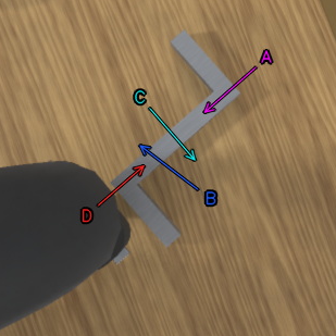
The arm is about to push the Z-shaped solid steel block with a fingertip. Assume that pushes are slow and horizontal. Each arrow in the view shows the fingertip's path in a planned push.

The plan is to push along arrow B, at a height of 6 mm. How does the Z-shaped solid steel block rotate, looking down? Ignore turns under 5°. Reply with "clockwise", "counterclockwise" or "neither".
clockwise
